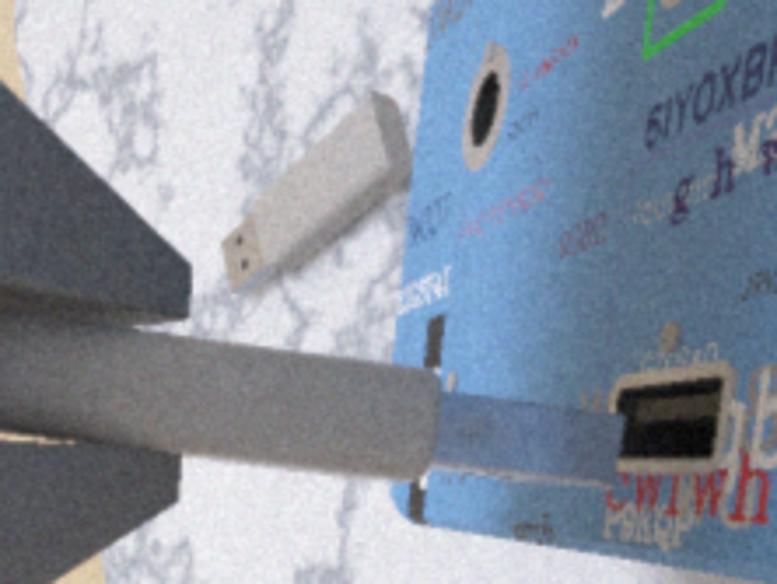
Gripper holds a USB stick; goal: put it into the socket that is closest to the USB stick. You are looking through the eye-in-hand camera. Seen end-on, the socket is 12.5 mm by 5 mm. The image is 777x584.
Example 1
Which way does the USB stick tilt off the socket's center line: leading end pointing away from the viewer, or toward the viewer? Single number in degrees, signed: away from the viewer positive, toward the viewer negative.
1
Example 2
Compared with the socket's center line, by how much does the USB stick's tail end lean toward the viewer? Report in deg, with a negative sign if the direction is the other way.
1
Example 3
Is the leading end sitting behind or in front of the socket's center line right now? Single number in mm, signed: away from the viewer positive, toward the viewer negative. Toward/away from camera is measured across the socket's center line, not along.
2.2
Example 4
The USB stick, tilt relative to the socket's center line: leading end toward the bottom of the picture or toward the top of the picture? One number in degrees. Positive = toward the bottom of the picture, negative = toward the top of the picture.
3
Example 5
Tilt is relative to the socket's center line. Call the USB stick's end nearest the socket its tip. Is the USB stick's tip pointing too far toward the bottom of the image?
Yes
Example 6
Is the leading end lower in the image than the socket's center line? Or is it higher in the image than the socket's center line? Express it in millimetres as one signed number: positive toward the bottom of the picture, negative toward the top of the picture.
2.5
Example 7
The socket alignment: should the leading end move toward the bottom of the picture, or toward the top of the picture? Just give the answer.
up
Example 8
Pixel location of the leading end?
(575, 452)
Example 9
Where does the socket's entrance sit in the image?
(662, 421)
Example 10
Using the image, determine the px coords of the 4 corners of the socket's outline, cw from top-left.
(618, 388), (726, 374), (714, 459), (609, 460)
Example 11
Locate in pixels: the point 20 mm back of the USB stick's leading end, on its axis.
(279, 413)
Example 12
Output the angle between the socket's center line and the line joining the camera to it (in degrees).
62
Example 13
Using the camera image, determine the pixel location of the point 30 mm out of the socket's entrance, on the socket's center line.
(199, 383)
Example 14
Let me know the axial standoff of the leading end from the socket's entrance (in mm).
4.3
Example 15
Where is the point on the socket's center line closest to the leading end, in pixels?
(596, 415)
